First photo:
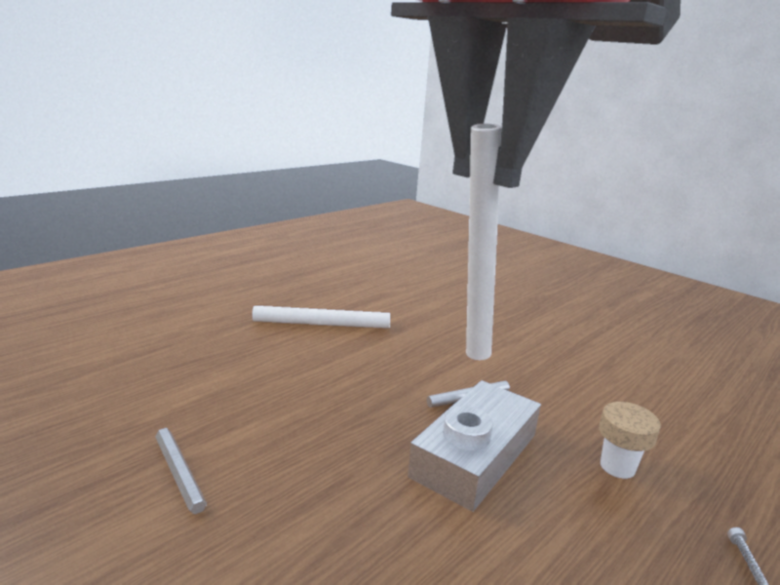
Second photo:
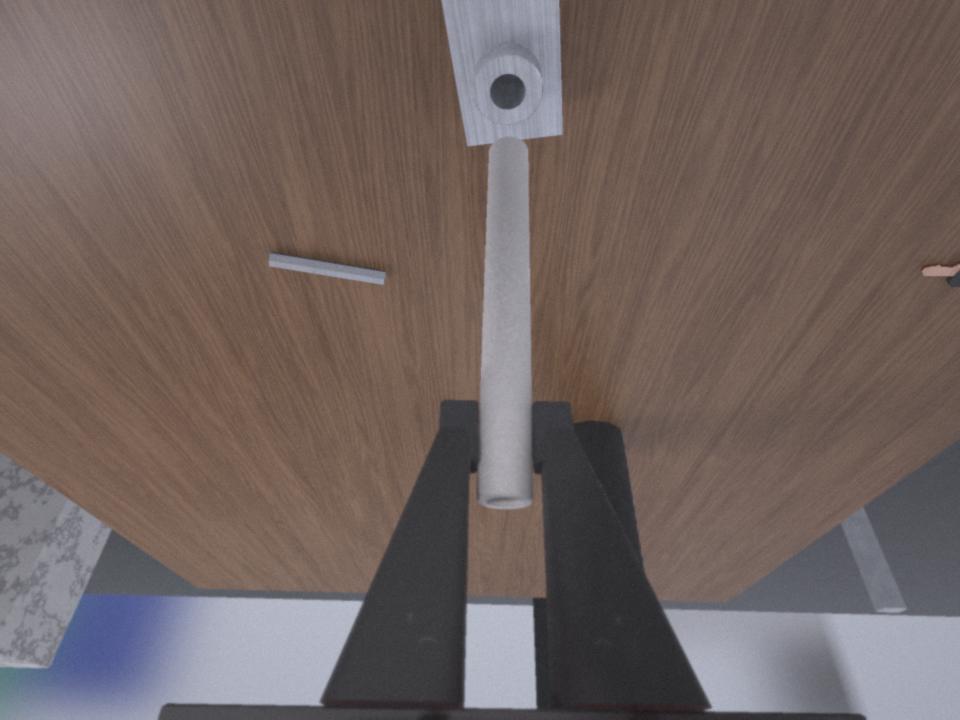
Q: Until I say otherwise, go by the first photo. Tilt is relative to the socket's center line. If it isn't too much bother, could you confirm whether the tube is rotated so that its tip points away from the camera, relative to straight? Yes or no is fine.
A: Yes
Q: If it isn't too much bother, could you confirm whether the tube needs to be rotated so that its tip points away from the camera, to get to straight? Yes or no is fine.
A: No
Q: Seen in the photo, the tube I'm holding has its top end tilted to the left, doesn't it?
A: Yes
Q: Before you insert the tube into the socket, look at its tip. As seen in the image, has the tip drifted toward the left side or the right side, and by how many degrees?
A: The right side, 5 degrees
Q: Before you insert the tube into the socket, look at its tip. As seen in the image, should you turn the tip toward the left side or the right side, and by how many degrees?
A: The left side, 5 degrees
